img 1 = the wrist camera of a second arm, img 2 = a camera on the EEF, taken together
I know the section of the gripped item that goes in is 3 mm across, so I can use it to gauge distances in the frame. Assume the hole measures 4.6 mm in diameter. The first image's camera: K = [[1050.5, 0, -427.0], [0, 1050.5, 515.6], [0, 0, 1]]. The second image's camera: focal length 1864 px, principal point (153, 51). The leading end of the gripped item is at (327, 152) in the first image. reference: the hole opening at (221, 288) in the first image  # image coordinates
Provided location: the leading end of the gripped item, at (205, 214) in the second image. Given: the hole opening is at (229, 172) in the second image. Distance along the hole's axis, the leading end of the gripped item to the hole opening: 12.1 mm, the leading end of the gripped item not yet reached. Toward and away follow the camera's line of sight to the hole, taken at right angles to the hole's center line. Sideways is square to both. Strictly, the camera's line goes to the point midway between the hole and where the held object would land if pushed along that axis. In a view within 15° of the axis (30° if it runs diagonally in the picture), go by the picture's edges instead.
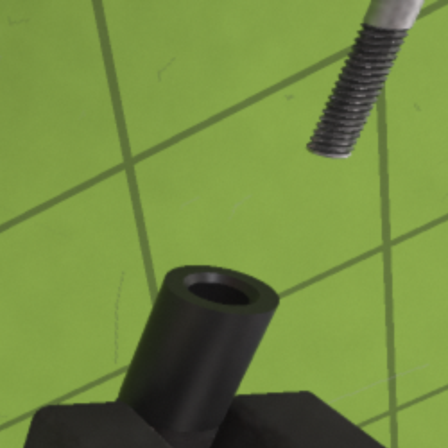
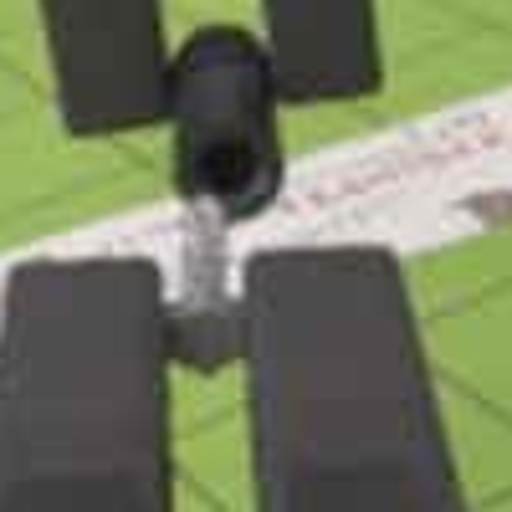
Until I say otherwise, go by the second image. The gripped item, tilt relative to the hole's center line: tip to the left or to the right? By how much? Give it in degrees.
1° right
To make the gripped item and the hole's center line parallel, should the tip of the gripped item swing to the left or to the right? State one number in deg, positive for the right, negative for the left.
-1
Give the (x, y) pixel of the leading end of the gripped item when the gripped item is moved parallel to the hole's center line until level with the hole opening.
(202, 147)
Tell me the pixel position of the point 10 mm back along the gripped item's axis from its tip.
(205, 284)
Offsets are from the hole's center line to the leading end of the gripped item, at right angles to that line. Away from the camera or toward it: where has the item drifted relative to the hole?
Toward it
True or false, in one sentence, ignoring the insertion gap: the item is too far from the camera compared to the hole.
False, it is not too far from the camera.
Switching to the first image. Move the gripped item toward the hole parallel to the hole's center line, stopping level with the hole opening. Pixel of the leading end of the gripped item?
(257, 301)
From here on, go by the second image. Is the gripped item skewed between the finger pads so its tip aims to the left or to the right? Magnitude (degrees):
1° right
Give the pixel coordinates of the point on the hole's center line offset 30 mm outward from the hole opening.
(244, 368)
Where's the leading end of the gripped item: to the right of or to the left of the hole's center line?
Left
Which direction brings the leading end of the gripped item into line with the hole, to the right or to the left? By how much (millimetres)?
1.9 mm right
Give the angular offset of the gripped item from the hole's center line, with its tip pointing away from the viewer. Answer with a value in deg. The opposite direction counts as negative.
-2
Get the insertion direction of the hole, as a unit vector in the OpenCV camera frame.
[0.01, -0.33, 0.94]
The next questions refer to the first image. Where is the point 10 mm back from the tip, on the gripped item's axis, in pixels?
(396, 3)
